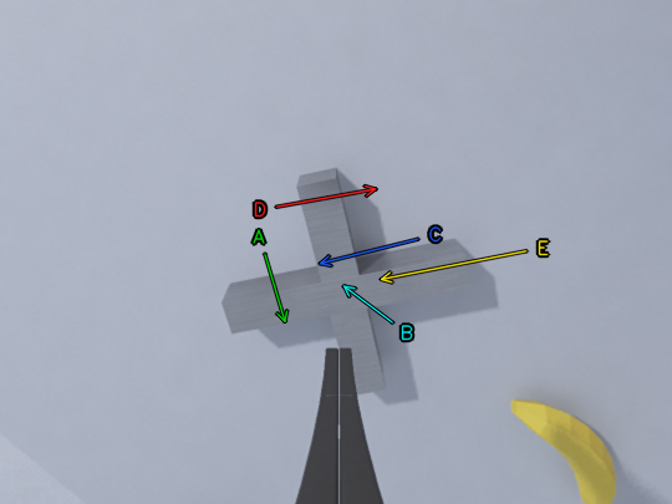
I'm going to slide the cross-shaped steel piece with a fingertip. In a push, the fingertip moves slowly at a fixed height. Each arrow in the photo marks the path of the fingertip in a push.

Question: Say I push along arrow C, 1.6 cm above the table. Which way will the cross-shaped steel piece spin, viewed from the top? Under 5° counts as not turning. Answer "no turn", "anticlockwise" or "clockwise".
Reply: anticlockwise
